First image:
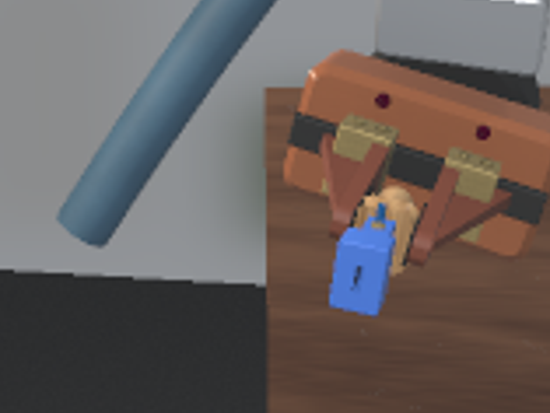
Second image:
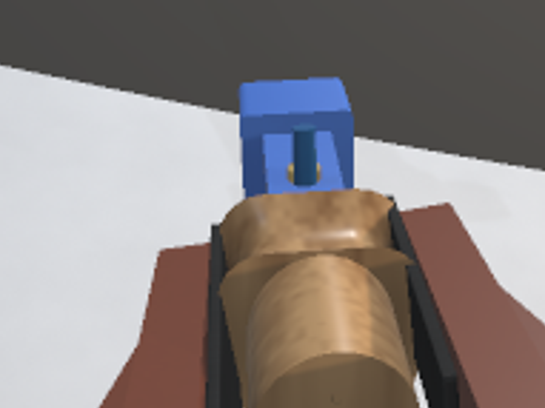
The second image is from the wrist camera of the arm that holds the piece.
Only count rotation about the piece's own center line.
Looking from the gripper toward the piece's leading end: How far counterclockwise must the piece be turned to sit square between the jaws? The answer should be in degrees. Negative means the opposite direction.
7
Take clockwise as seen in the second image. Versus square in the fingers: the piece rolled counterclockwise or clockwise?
Clockwise
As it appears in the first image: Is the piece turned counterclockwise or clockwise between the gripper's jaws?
Counterclockwise
